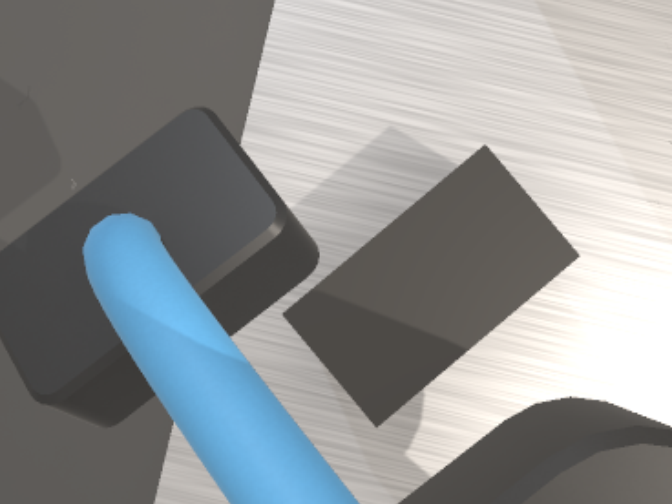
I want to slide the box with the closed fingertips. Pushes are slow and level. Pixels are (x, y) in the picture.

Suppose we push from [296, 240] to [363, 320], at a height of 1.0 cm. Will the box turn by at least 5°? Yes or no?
Yes
